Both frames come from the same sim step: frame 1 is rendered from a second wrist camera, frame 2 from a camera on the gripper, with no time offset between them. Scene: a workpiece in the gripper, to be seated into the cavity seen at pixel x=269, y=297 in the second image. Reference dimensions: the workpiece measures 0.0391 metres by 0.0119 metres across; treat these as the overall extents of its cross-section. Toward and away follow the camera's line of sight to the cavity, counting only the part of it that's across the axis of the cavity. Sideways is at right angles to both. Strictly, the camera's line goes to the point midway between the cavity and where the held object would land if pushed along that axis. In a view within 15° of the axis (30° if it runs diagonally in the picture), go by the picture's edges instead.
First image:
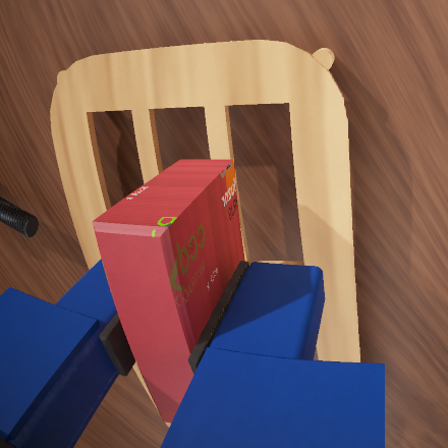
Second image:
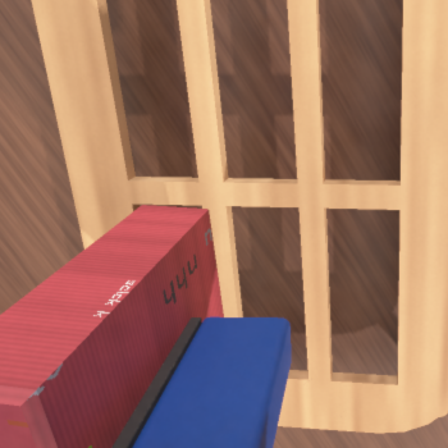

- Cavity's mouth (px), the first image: (188, 192)
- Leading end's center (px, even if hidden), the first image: (218, 243)
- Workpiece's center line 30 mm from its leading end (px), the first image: (172, 324)
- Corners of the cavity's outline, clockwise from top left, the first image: (148, 108), (204, 106), (229, 265), (179, 262)
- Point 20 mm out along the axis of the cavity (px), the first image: (153, 230)
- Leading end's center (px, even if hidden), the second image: (194, 297)
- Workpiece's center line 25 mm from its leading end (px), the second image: (101, 426)
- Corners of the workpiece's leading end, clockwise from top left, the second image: (151, 207), (206, 211), (230, 375), (183, 369)
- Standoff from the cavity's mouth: 11.4 mm
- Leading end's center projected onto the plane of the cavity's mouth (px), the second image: (218, 265)
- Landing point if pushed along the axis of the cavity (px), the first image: (231, 220)
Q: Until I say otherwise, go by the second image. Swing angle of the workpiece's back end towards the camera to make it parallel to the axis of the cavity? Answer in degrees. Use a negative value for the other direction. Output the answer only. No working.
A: +5
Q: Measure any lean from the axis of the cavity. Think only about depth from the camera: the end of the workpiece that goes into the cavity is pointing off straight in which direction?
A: Toward the camera
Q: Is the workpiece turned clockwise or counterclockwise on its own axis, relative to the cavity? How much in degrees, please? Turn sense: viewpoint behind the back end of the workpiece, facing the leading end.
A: Clockwise, 1°
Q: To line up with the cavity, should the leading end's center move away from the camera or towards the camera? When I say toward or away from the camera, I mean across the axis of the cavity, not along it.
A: Away
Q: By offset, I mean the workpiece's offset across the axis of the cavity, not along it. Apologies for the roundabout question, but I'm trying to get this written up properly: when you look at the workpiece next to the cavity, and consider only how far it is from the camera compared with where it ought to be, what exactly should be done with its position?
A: Move it farther from the camera
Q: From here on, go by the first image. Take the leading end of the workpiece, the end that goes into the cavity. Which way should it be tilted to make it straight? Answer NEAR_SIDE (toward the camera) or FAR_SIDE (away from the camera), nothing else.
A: NEAR_SIDE
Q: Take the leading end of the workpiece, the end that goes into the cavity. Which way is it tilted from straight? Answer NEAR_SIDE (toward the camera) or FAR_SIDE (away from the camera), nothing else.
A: FAR_SIDE
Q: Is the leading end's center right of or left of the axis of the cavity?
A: Right
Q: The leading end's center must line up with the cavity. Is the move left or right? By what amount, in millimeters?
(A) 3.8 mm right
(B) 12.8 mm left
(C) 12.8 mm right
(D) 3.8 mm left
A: B
